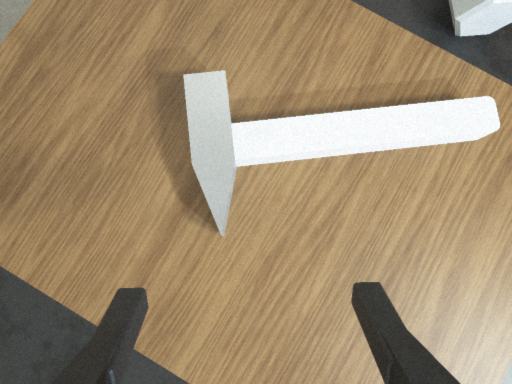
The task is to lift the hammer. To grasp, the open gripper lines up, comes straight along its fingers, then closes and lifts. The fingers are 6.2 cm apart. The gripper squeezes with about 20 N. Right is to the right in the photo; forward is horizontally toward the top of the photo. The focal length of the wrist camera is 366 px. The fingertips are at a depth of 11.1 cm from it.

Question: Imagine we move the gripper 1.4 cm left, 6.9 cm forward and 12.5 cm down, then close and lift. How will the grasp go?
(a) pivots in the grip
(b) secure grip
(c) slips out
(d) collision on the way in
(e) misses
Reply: b

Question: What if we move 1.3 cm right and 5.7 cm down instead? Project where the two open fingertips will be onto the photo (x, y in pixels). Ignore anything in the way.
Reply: (211, 280) and (346, 277)

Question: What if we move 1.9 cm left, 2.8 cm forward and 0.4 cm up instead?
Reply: (85, 205) and (290, 201)

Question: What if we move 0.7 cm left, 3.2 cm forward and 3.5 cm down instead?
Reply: (158, 205) and (309, 202)

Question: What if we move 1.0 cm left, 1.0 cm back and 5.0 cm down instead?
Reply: (154, 305) and (296, 302)
